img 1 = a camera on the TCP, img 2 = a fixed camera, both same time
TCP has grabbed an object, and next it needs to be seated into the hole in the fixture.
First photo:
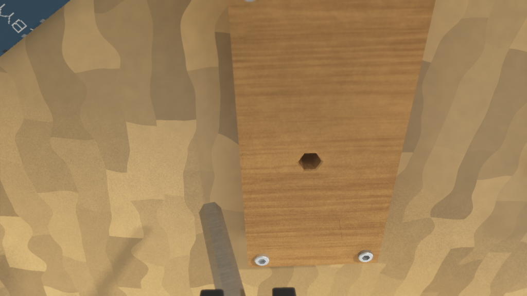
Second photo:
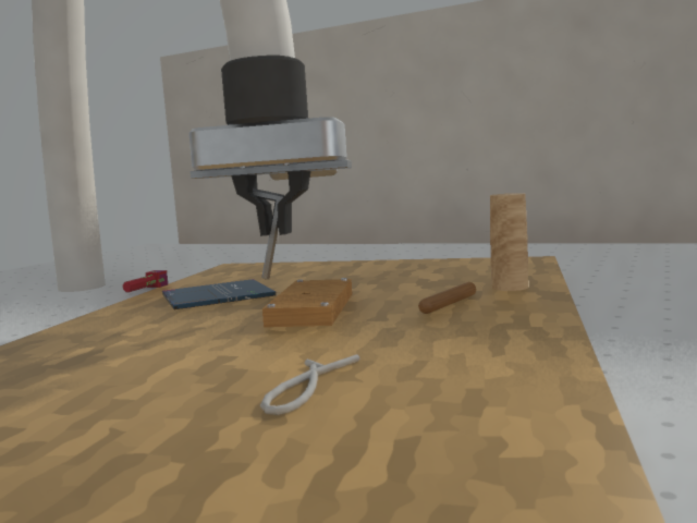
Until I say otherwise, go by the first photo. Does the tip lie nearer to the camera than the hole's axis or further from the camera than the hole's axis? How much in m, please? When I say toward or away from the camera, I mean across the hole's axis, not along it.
further, 0.006 m
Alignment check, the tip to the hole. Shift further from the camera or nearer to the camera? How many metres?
nearer, 0.006 m
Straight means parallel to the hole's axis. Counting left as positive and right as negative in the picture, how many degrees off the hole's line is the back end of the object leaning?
-14.7°
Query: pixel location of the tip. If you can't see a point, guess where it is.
(209, 209)
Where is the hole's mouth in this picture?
(310, 162)
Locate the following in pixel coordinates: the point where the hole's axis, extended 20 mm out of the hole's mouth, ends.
(318, 206)
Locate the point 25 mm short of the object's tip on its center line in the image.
(226, 277)
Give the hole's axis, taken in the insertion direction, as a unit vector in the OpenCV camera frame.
[-0.02, -0.58, 0.81]
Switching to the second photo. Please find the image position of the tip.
(265, 278)
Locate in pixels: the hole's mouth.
(306, 293)
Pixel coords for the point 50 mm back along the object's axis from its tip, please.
(276, 217)
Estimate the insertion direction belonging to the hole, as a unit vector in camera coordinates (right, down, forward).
[0.06, 0.99, 0.15]
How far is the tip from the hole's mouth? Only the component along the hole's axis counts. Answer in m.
0.014 m
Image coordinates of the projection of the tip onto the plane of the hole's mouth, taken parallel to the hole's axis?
(266, 295)
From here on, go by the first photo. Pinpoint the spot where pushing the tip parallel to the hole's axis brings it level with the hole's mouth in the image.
(213, 178)
